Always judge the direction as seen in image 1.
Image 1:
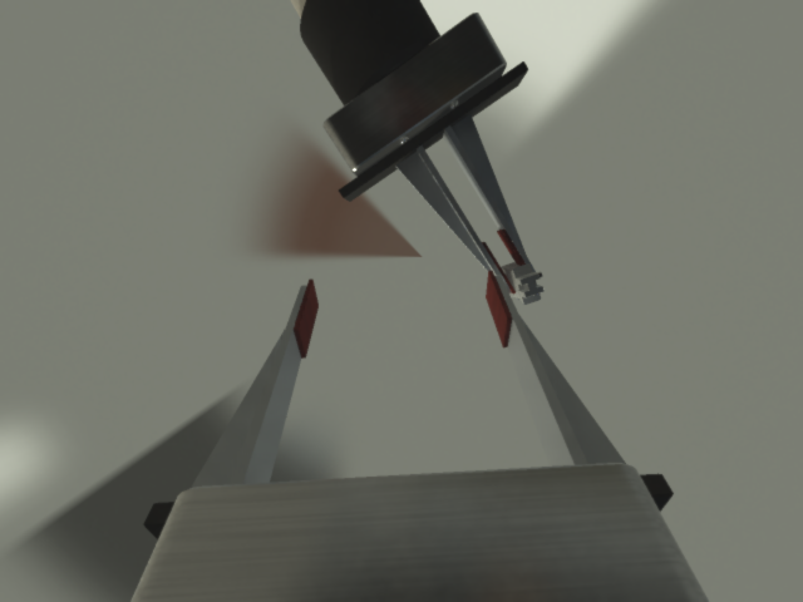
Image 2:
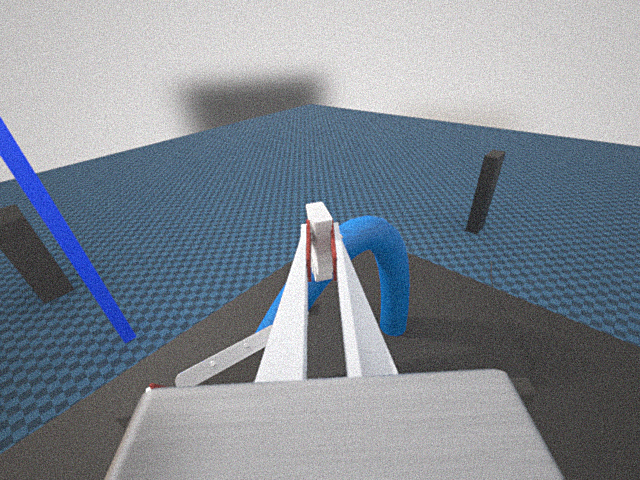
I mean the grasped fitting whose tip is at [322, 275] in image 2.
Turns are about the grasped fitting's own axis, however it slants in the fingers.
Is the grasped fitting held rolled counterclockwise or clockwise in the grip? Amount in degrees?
Clockwise, 13 degrees

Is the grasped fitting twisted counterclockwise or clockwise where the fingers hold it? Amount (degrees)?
Clockwise, 13 degrees
